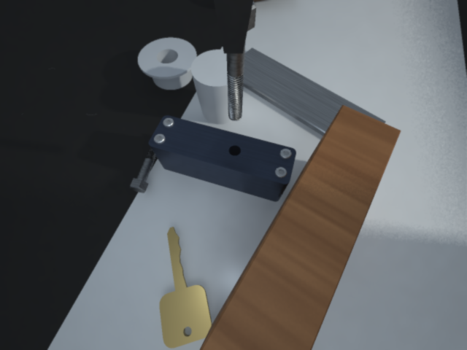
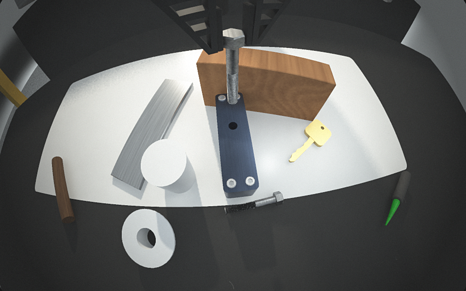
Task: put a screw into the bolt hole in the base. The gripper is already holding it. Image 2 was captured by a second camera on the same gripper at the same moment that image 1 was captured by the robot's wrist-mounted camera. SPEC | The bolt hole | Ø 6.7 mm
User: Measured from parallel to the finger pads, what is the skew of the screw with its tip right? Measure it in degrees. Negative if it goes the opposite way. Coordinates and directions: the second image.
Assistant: 0

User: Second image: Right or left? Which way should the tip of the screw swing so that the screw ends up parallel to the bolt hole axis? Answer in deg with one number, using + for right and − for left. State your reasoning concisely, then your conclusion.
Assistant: Tip at x=232, y=100
30 mm back along its center line: x=232, y=59
If it were straight, that would be at x=232, y=59
The difference has a component of 0.1 px left
At about 2.2 px/mm, that's 0.1 / 2.2 = 0.0 mm
Its rear end leans asin(0.0 / 30) = 0° that way
=> 0

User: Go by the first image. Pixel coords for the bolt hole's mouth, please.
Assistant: x=234, y=150

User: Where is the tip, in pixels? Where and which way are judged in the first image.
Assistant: x=235, y=116

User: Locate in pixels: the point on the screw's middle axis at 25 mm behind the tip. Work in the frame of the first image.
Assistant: x=235, y=66

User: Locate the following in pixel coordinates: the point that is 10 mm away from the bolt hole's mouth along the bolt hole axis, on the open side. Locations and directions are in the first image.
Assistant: x=234, y=140

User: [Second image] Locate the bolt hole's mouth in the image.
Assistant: x=232, y=125

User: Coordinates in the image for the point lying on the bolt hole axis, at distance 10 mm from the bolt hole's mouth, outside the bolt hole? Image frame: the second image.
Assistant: x=232, y=118

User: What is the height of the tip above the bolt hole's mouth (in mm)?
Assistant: 28.2 mm

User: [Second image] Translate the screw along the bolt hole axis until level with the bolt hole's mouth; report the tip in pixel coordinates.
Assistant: x=232, y=125

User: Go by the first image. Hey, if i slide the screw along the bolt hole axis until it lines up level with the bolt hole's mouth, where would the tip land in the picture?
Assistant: x=234, y=150
